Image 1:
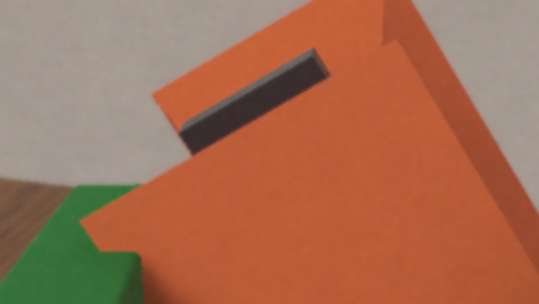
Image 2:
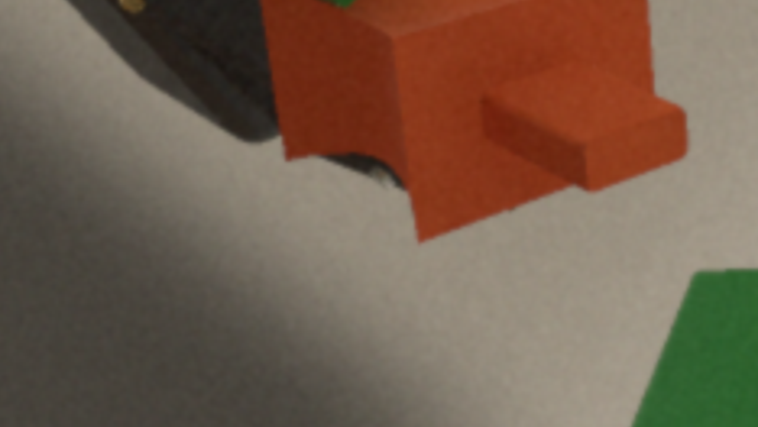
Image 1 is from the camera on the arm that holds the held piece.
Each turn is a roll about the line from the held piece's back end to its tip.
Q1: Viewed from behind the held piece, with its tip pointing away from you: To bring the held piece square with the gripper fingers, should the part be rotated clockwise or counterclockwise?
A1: clockwise

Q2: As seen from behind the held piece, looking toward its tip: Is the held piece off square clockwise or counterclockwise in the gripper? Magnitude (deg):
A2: counterclockwise, 30°

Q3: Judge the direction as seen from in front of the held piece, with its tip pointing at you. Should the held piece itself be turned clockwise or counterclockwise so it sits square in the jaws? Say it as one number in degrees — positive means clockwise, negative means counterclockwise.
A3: -30

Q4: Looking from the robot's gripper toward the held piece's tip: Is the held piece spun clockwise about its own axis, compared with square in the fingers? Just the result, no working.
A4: no
